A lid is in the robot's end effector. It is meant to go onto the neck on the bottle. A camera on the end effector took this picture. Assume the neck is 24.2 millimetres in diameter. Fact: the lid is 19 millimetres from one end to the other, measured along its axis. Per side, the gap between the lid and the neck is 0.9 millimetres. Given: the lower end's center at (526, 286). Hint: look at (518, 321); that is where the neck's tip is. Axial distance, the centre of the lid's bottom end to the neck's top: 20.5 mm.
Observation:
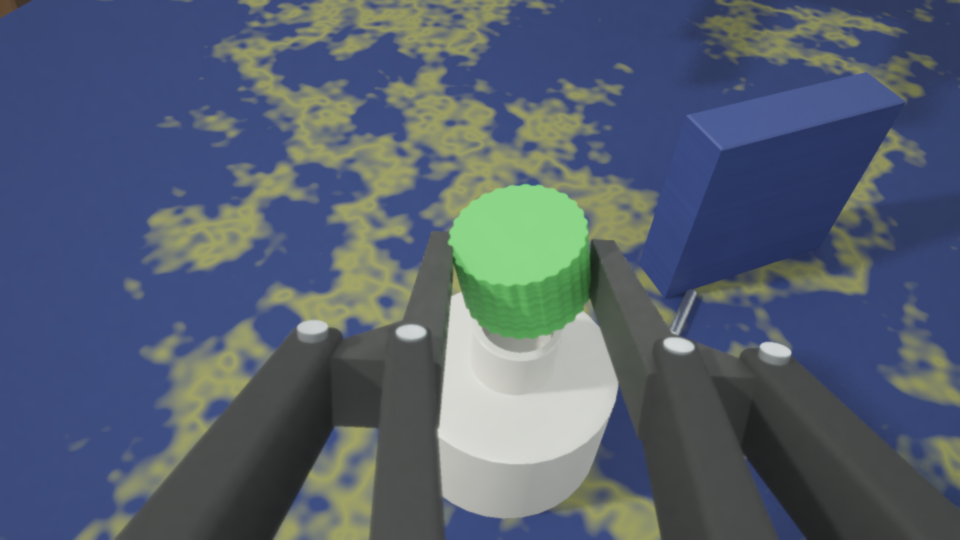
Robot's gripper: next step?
Tilt the lid's back end 12 degrees right, pivoting on its lower end. Shift the lid 0.9 mm left and 5.4 mm away from the camera. Then push it straight on.
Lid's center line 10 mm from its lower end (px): (521, 258)
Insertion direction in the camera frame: [-0.05, 0.66, 0.75]
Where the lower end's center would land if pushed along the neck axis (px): (518, 338)
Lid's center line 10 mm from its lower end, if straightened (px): (530, 258)
